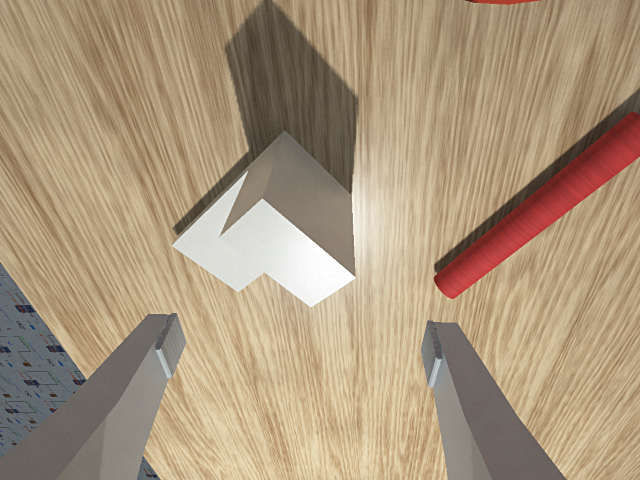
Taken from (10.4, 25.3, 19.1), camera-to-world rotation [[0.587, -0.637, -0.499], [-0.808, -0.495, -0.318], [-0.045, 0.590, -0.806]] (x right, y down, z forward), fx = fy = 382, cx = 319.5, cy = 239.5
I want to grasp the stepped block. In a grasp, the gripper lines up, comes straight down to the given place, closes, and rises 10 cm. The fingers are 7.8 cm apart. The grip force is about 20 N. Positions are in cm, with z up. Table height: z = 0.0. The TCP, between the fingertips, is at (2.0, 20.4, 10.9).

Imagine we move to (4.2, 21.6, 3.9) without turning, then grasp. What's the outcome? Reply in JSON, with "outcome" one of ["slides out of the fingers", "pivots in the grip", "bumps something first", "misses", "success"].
{"outcome": "slides out of the fingers"}
